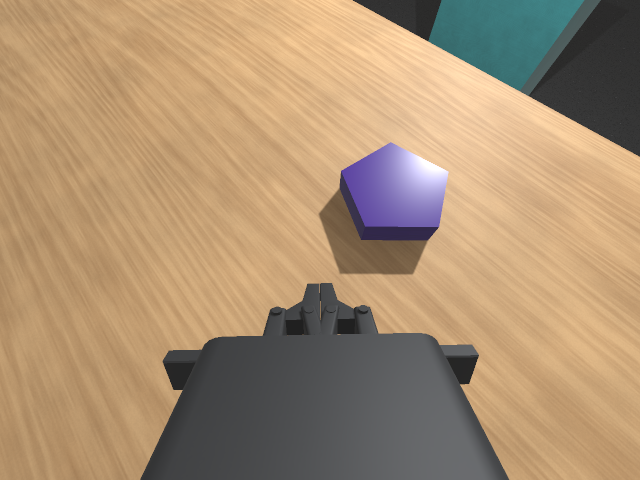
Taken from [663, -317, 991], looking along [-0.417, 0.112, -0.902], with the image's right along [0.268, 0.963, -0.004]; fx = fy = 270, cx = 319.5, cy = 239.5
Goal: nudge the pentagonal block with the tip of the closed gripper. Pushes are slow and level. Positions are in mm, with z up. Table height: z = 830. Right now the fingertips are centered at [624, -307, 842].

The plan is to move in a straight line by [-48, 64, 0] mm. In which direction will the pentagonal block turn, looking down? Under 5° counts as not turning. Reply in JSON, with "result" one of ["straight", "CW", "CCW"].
{"result": "straight"}
